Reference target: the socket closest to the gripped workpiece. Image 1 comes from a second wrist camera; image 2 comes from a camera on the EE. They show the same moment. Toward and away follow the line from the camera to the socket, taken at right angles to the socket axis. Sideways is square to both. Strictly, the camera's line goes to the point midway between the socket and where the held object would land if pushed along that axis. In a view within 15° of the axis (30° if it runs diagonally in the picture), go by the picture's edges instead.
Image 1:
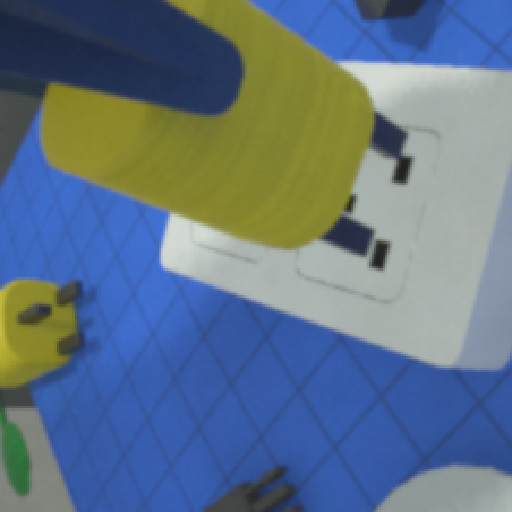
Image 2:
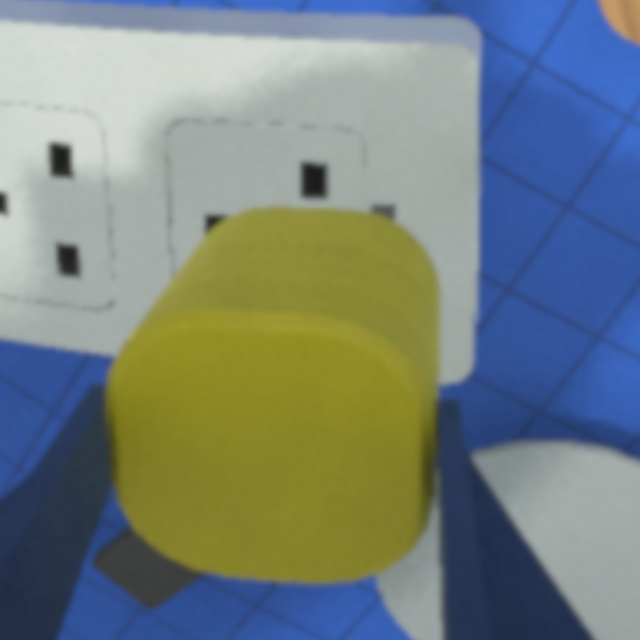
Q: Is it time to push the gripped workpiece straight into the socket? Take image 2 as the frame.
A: Not yet. Tilt the gripped workpiece's back end 7 degrees away from the camera, pivoting on its leading end. Shift the gripped workpiece 13.7 mm left and 7.5 mm away from the camera. Then guide it straight in.
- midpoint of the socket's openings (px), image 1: (363, 206)
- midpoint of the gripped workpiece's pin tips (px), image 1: (348, 187)
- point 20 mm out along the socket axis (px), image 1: (308, 188)
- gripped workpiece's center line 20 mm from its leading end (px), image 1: (289, 156)
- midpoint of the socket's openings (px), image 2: (266, 230)
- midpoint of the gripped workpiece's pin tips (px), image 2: (328, 279)
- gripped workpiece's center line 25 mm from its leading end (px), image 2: (309, 333)
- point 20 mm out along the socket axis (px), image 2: (243, 273)
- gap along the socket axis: 23.2 mm
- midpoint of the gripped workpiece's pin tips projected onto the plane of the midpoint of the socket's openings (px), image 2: (346, 227)
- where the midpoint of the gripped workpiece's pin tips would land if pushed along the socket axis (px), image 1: (411, 209)
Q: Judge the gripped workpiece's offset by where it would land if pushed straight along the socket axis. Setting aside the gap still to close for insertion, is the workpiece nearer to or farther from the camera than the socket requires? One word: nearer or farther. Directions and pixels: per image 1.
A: nearer
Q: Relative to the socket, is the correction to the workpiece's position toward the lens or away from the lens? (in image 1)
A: Away from the lens
